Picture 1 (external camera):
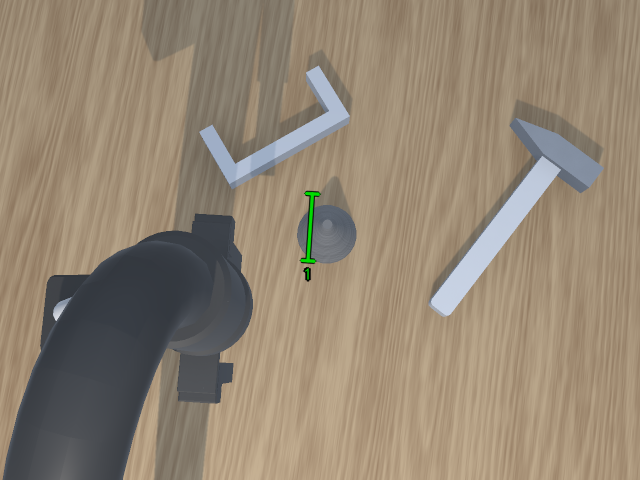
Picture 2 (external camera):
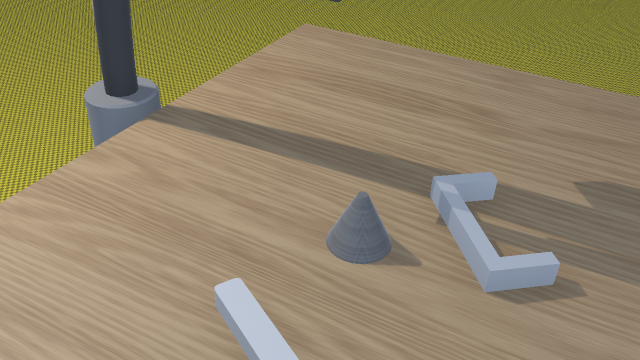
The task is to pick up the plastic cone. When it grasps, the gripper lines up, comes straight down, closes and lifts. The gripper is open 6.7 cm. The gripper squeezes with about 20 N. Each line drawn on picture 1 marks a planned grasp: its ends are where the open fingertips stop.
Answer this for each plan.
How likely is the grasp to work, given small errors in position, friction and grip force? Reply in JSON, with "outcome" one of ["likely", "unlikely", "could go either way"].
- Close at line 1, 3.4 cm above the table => {"outcome": "unlikely"}
